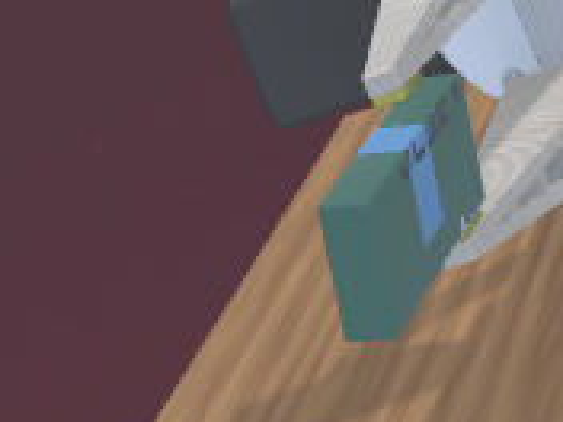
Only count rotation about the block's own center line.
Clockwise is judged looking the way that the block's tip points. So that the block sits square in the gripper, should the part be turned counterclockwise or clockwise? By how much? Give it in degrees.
Clockwise, 12°
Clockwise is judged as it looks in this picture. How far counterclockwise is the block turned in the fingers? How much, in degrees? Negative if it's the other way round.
-12
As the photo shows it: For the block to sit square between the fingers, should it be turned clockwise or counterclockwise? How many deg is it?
Counterclockwise, 12°
